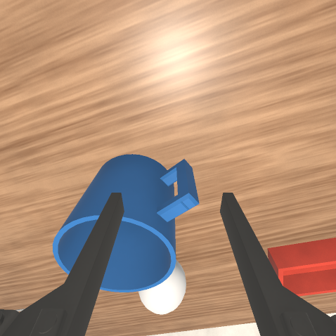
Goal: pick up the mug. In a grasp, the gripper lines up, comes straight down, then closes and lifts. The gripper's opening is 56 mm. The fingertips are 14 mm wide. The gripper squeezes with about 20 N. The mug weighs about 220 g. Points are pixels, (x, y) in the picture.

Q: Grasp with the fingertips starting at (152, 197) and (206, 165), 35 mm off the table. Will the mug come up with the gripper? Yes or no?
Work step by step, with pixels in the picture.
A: Way in: clear.
The fingers overlap it by 46 mm from their tips.
Width at the pads: 32 mm
Once gripped, the pads press on it head-on.
Weight: about 220 g
Center of mass: (133, 207), 47 mm horizontally from the middle of where it's gripped
The pads can hold that.
Answer: Yes
